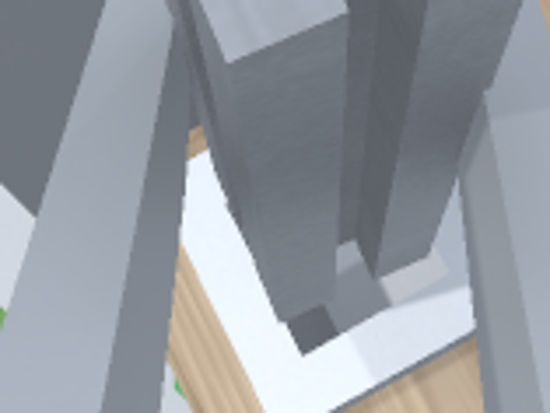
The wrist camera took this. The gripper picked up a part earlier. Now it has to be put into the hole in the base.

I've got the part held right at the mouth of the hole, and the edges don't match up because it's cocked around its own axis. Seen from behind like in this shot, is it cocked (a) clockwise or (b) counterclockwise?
a
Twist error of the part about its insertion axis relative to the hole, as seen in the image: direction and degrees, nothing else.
clockwise 4°
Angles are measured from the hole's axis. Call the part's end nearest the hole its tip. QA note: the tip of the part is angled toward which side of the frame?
Left
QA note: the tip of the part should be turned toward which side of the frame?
Right
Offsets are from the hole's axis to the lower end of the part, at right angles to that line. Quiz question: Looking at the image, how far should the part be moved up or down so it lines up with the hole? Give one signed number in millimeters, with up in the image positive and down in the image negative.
-2 mm
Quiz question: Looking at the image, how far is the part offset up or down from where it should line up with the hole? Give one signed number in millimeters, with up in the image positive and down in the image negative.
+2 mm
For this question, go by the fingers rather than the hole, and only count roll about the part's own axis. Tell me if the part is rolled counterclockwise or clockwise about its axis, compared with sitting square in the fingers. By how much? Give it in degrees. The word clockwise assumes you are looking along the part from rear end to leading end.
24 degrees counterclockwise
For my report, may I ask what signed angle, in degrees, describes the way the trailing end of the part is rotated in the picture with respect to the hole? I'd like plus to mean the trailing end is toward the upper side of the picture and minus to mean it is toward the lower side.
+7°
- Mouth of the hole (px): [335, 238]
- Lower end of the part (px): [321, 214]
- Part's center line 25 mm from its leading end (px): [320, 168]
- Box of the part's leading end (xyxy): [215, 109, 428, 324]
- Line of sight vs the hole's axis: 13 degrees
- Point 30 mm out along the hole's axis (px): [255, 230]
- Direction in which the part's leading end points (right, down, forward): [0.00, 0.34, 0.94]
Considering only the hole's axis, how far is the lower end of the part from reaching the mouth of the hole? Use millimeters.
Can't tell exactly when looking along the axis: probably 9 to 31 mm. A side view would settle it.
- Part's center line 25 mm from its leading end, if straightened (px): [248, 204]
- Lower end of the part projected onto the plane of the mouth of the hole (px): [356, 220]
